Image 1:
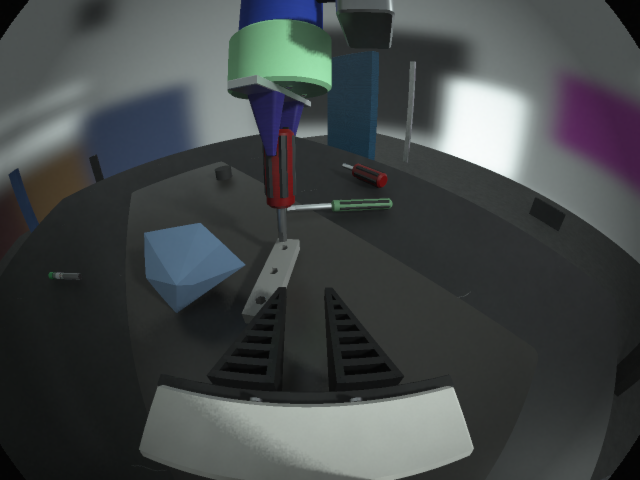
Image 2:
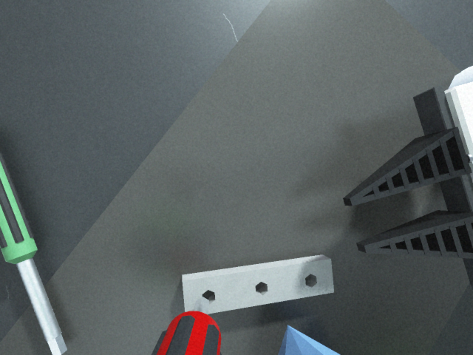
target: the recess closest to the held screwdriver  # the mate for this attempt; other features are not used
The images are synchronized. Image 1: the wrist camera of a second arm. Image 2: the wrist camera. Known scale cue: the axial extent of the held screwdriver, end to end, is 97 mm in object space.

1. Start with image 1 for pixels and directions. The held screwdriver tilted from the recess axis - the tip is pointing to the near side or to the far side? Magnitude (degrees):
10 degrees to the near side
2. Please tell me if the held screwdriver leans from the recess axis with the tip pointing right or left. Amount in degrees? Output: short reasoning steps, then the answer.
Tip at (282, 240)
50 mm back along its center line: (280, 186)
If it were straight, that would be at (277, 189)
The difference has a component of 3.3 px right
At about 1.22 px/mm, that's 3.3 / 1.22 = 2.7 mm
Its back end leans asin(2.7 / 50) = 3° that way, so its tip points left
So: 3 degrees left
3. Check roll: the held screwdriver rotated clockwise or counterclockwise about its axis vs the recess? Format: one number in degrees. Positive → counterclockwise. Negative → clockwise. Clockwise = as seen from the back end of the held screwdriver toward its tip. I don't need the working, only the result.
-5
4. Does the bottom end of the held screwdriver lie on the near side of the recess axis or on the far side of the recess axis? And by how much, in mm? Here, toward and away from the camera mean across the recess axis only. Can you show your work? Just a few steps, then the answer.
Image 1: tip at (282, 240), recess at (283, 247)
Image 2: tip at (202, 303), recess at (208, 297)
Let g be the gap along the axis, d the offset away from image 1's camera, and s the offset to the right in image 1
s ≈ 0.3 mm
In image 1 it looks 6.2 mm out along the axis: 0.81 g + 0.59 d = 6.2
In image 2 it looks -4.0 mm across the axis (right is positive): -0.98 d - 0.2 s = -4.0
Solving: g = 4.7 mm, d = 4.0 mm
So: 4.0 mm to the far side
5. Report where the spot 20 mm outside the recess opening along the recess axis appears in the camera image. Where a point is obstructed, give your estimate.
(281, 228)
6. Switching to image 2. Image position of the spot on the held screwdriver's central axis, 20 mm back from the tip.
(198, 320)
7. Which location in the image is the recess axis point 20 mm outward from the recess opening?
(212, 311)
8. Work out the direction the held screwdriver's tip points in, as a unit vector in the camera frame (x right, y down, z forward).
[0.00, 0.00, 1.00]
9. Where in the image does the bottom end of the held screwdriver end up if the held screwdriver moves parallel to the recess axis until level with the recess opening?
(202, 300)
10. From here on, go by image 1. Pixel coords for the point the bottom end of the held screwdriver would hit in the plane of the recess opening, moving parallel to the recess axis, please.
(283, 245)
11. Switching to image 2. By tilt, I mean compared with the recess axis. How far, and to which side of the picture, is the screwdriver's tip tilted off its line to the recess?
10° to the right
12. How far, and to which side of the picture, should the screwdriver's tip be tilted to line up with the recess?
10° to the left
